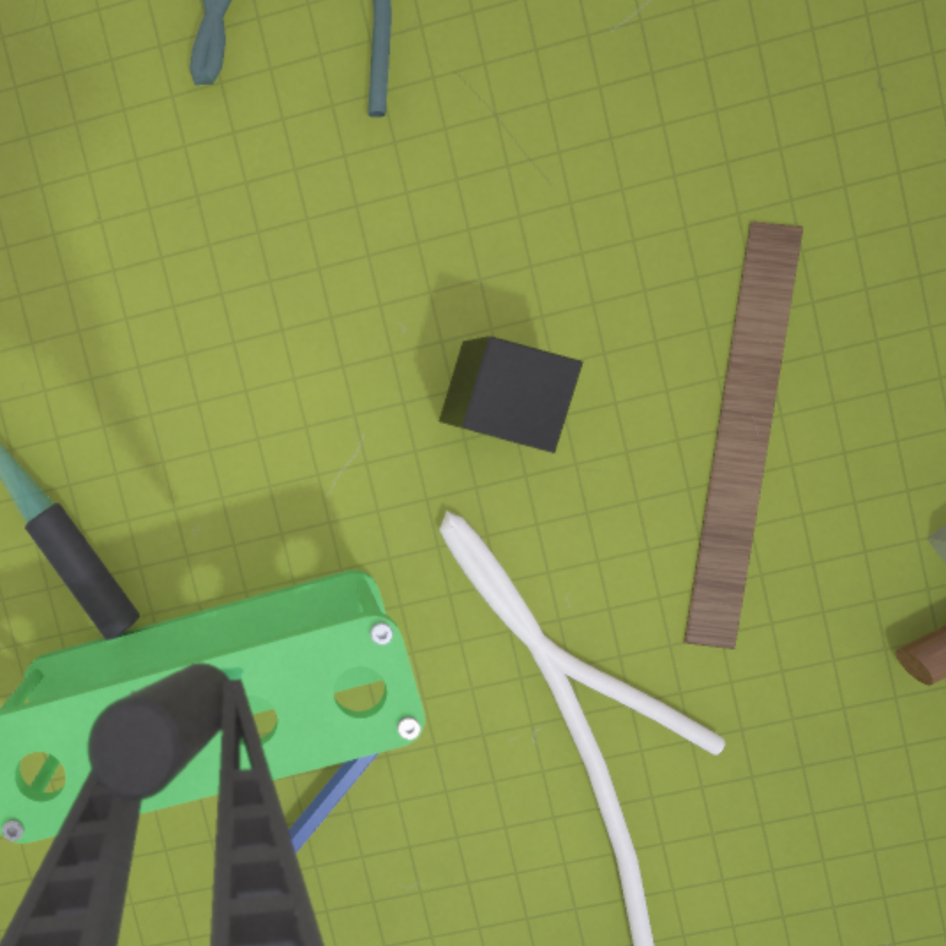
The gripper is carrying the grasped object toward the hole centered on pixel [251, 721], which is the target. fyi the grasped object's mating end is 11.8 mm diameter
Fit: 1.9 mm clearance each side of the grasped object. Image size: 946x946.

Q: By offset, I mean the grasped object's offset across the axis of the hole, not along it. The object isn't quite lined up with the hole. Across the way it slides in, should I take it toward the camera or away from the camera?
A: away
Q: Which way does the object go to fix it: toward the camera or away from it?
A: Away from the camera, 19.2 mm.
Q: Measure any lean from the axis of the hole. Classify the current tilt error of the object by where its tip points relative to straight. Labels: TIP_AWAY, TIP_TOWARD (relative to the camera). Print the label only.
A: TIP_AWAY
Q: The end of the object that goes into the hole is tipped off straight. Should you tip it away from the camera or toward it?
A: toward
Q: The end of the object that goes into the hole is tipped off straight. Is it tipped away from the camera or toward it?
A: away
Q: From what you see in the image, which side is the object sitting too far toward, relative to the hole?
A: The left
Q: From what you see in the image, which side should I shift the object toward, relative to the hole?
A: The right
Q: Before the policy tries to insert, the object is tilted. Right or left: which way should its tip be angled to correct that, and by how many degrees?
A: Left, 8 degrees
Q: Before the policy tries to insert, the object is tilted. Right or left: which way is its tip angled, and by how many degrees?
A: Right, 8 degrees
